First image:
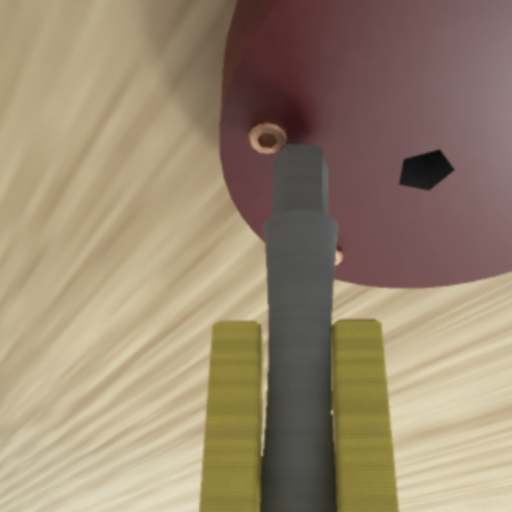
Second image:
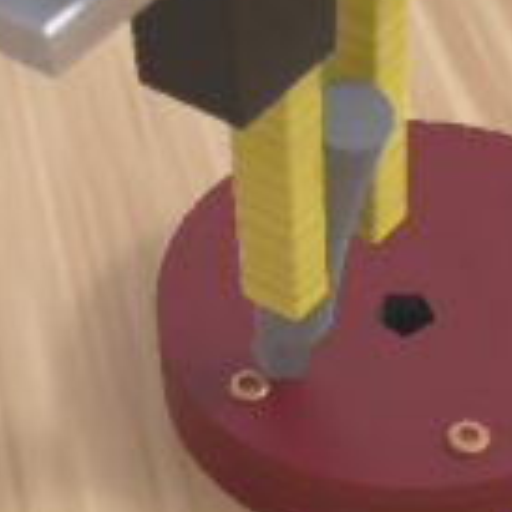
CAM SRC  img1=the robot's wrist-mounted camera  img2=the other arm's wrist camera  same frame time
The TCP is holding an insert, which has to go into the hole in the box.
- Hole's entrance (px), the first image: (425, 171)
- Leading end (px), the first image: (301, 158)
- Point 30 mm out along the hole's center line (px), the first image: (448, 319)
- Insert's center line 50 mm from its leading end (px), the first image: (298, 475)
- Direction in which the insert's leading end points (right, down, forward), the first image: [0.01, -0.98, 0.21]
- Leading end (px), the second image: (280, 357)
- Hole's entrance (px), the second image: (404, 313)
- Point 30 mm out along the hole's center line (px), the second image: (413, 165)
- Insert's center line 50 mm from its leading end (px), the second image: (340, 143)
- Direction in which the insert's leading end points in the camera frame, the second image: [-0.08, 0.42, 0.90]
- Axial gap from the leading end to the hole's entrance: 4 mm
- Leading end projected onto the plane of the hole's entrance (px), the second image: (280, 375)
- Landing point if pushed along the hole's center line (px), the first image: (300, 140)
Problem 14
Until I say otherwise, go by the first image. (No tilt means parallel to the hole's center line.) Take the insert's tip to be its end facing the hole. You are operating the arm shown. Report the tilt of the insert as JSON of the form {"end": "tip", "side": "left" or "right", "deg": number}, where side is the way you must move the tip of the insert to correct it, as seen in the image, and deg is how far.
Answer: {"end": "tip", "side": "left", "deg": 4}
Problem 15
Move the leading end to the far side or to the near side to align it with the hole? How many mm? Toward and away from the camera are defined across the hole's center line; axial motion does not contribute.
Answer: Far side, 11 mm
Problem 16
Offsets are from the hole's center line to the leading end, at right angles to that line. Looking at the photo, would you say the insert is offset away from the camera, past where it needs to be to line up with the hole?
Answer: No
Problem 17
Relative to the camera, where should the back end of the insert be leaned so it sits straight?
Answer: Toward the camera
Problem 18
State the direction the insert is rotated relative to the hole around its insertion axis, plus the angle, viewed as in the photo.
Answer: clockwise, 25°
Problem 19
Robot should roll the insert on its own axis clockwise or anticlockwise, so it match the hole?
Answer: anticlockwise
